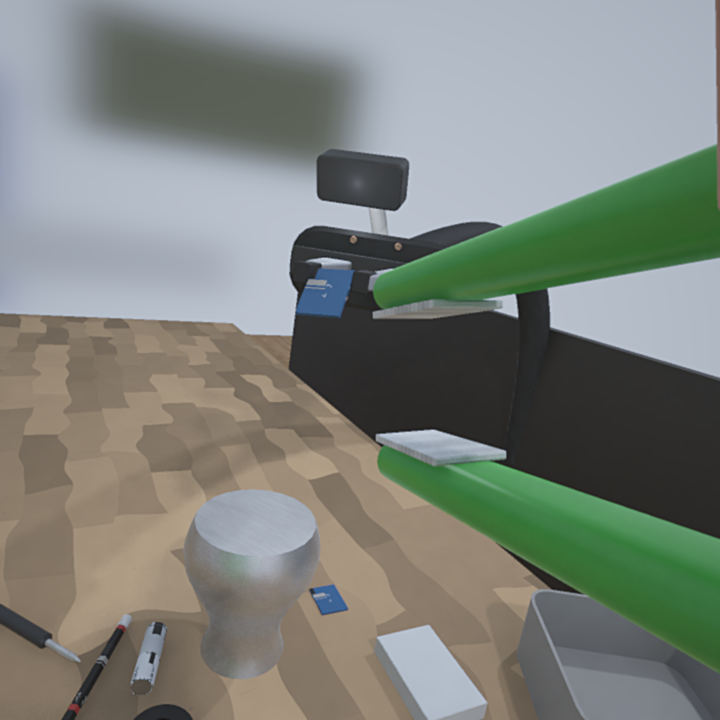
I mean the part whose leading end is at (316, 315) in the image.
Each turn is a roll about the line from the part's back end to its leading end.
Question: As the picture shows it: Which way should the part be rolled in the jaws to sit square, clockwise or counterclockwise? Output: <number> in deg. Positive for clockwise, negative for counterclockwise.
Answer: 9

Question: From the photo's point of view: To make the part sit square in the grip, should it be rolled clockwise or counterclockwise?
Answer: clockwise

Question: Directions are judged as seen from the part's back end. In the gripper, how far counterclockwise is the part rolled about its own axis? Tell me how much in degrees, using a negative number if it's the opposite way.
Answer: -9

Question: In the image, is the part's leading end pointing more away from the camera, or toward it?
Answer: toward
